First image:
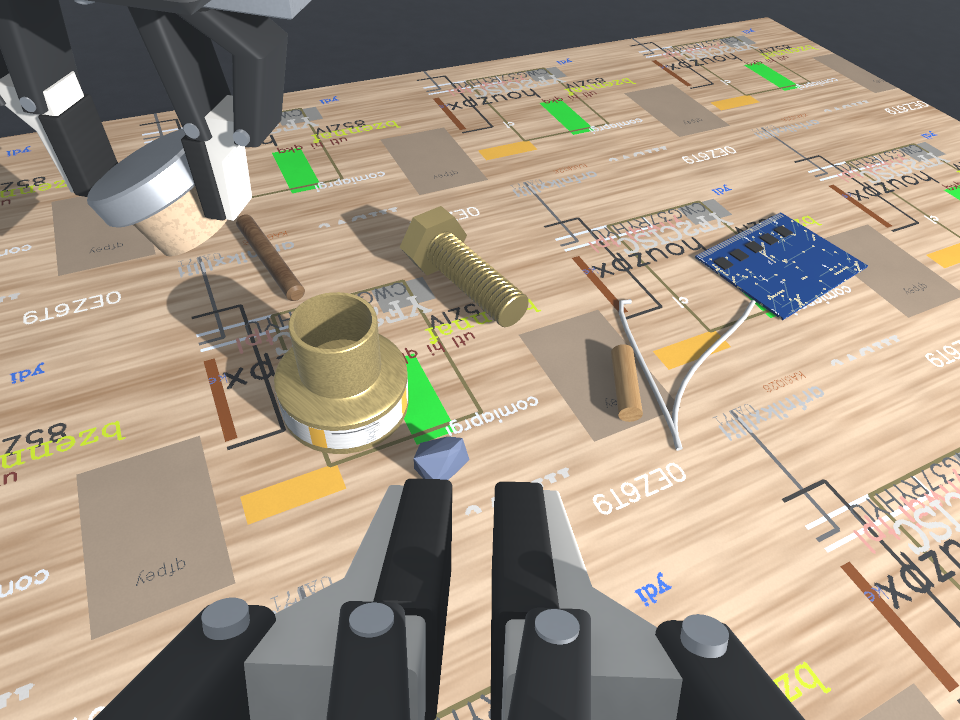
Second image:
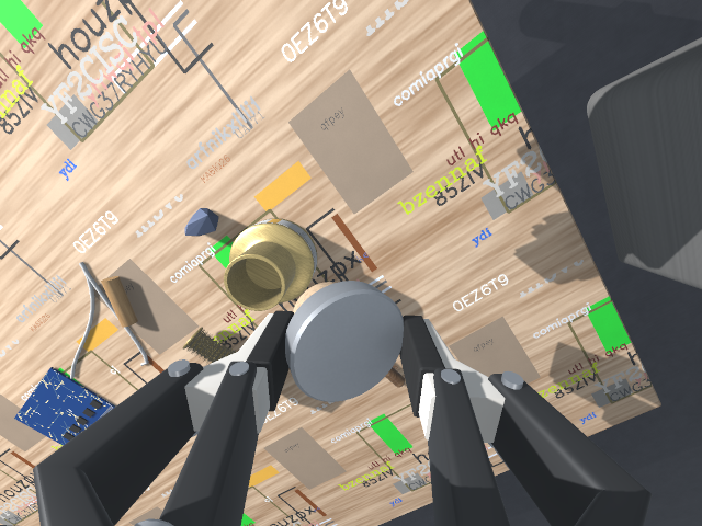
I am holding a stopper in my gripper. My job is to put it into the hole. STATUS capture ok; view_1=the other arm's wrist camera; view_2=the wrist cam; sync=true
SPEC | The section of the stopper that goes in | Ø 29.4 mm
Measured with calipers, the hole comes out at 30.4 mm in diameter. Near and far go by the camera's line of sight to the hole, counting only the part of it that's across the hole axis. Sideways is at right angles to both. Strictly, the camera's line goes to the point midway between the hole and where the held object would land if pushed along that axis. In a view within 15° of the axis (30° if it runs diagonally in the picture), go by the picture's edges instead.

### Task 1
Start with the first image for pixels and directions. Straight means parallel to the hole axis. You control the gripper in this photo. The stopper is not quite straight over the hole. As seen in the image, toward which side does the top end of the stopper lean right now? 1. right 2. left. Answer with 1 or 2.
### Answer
2
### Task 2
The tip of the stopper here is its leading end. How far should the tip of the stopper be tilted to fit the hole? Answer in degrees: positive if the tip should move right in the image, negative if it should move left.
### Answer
-22.6°
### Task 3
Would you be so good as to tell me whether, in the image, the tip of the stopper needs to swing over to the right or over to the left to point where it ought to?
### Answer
It needs to swing 22.6° over to the left.
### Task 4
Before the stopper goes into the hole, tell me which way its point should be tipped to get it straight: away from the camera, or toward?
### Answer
Away
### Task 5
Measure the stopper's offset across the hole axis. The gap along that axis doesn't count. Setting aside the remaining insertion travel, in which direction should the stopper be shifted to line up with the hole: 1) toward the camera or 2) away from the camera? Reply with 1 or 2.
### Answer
1
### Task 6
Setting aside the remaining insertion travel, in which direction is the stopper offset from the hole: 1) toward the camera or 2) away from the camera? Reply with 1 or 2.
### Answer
2
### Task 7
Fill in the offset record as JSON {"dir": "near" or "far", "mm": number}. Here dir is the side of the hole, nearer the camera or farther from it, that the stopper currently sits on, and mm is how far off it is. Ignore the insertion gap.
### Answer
{"dir": "far", "mm": 19.2}
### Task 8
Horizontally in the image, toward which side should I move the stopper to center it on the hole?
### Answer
The right.
